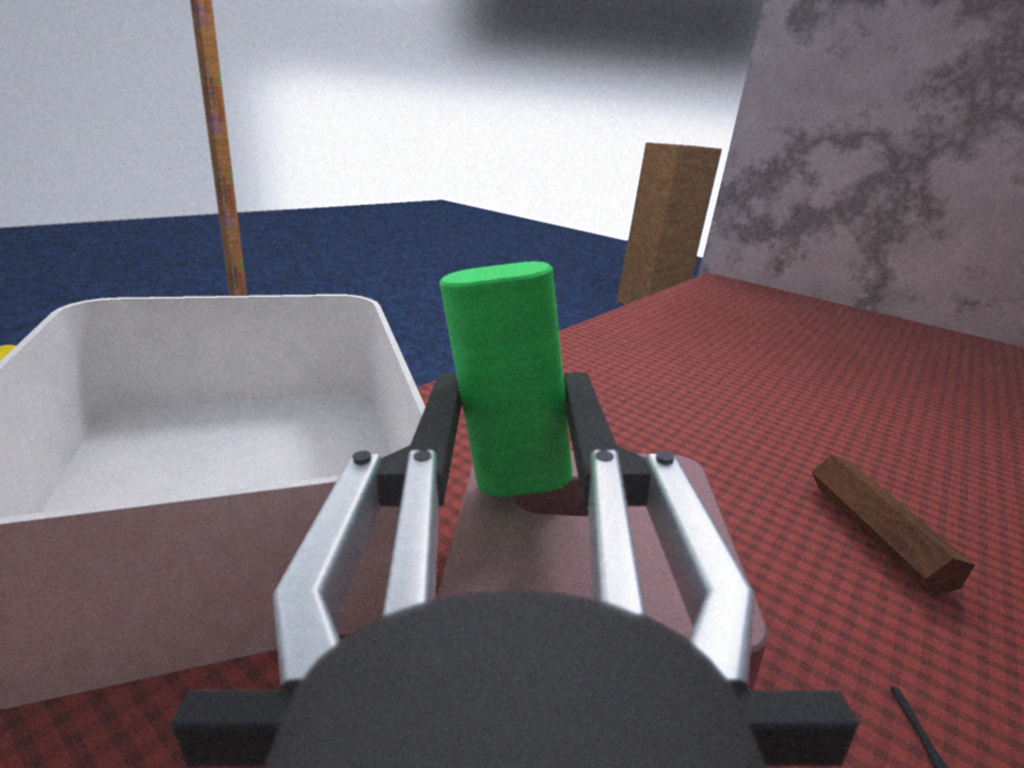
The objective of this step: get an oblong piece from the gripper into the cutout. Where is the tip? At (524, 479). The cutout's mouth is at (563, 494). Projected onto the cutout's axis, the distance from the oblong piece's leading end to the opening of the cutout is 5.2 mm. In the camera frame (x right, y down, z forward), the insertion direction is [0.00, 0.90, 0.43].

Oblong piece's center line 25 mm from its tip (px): (515, 418)
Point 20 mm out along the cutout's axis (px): (566, 446)
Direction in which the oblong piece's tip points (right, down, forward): [0.13, 0.90, 0.41]
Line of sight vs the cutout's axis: 54°
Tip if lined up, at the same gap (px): (564, 482)
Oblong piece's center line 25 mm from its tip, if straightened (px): (525, 418)
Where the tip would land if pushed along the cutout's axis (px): (524, 491)
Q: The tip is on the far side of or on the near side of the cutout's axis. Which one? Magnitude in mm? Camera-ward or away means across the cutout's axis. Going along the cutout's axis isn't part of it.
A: Far side, 0.8 mm
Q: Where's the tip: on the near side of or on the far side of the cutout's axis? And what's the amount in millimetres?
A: Far side, 0.8 mm
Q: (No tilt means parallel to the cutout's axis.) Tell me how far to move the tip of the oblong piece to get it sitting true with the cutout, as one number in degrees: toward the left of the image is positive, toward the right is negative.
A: 7°
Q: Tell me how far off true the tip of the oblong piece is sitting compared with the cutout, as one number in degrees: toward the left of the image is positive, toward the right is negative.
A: -7°
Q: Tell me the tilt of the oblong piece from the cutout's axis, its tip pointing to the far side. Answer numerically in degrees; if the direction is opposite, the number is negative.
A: -1
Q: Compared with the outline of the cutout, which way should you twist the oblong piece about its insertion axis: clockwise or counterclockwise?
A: Twist it clockwise.
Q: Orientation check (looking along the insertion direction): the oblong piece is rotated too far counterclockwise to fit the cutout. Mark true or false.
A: True
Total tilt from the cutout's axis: 7°
